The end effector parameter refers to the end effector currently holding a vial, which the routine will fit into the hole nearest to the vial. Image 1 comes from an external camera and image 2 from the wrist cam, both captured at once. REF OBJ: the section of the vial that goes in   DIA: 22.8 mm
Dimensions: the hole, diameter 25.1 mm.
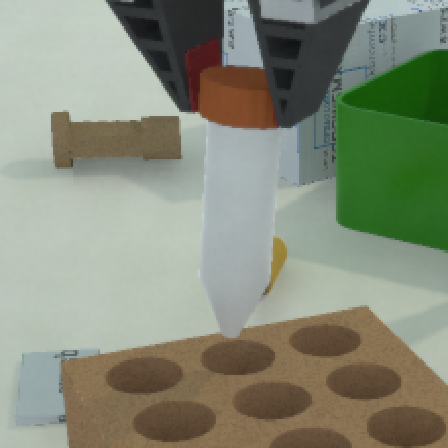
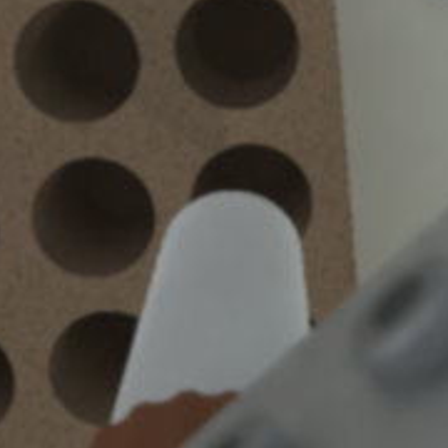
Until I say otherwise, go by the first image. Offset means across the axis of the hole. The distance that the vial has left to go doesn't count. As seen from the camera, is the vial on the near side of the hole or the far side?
near

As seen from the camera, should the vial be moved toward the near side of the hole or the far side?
far

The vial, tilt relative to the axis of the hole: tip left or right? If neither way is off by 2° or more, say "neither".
left
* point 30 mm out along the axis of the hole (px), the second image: (245, 260)
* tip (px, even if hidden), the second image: (236, 206)
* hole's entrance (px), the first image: (237, 357)
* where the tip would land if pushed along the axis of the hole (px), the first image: (231, 361)
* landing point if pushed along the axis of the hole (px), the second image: (238, 190)
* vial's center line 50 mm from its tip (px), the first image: (240, 190)
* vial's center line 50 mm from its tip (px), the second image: (221, 368)
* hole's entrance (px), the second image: (251, 204)

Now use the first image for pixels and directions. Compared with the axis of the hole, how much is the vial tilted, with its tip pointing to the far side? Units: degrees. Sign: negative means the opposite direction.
-2

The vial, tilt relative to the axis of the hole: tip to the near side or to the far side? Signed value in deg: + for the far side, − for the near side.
-2
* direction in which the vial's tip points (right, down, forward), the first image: [-0.13, 0.90, 0.42]

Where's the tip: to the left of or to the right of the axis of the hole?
left

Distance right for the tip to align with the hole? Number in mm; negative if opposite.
2.1
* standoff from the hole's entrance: 10.3 mm
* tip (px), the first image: (230, 334)

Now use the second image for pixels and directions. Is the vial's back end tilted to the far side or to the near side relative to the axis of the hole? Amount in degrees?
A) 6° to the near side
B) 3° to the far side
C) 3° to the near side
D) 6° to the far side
D

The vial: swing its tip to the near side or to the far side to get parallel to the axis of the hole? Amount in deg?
far side, 6°
